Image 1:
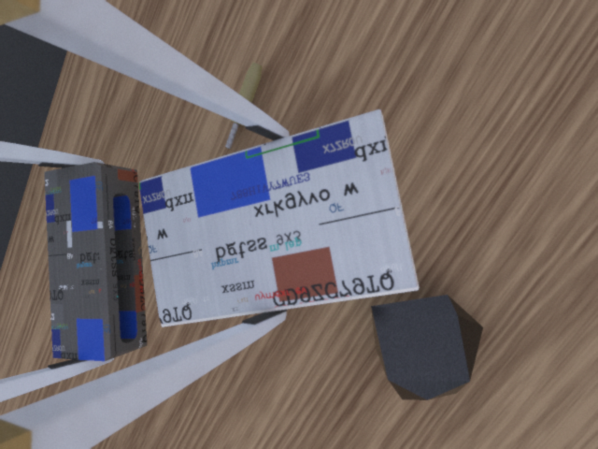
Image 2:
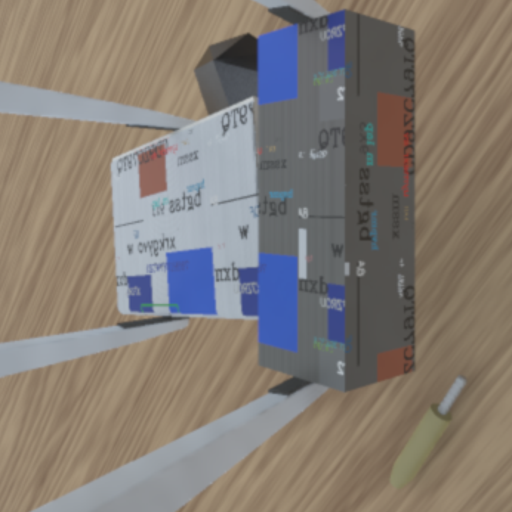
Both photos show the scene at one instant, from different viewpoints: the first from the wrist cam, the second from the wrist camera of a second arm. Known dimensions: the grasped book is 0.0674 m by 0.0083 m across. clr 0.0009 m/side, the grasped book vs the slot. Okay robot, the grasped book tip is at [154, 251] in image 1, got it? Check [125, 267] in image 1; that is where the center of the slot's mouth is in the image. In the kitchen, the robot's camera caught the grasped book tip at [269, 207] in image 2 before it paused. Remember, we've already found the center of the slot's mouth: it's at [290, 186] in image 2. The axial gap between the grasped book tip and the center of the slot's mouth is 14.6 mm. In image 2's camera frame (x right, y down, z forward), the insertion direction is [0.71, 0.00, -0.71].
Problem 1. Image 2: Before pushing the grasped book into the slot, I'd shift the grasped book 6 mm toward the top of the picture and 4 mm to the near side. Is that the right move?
No. Swing the grasped book's back end 7 degrees toward the top of the picture and 3 degrees to the near side, pivoting on its leading end. Then make that move, and slide it straight in.
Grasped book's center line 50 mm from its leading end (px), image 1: [251, 230]
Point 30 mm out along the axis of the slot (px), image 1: [177, 264]
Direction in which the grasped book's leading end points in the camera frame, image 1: [-0.92, 0.20, 0.32]
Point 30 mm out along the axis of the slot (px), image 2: [230, 187]
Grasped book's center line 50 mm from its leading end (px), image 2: [191, 222]
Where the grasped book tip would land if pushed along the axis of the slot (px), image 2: [301, 207]
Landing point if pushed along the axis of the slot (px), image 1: [130, 253]
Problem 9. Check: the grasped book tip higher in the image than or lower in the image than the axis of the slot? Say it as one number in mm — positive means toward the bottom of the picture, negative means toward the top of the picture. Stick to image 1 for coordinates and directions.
-6
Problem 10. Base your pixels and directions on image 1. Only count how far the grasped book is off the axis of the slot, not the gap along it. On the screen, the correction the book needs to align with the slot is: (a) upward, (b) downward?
(b) downward
